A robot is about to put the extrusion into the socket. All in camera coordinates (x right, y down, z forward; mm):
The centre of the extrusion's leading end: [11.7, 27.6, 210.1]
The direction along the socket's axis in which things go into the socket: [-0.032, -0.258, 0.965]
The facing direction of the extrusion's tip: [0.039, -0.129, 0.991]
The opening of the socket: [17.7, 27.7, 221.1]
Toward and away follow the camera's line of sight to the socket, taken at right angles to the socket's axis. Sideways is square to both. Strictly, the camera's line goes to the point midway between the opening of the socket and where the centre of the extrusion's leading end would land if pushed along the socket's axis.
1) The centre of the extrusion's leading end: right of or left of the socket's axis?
left

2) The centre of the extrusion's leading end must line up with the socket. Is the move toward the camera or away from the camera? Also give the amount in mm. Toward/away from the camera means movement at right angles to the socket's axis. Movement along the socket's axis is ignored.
4.3 mm away

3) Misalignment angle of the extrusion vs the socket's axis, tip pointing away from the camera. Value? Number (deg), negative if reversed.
8

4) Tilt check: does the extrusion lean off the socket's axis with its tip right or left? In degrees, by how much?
2° right
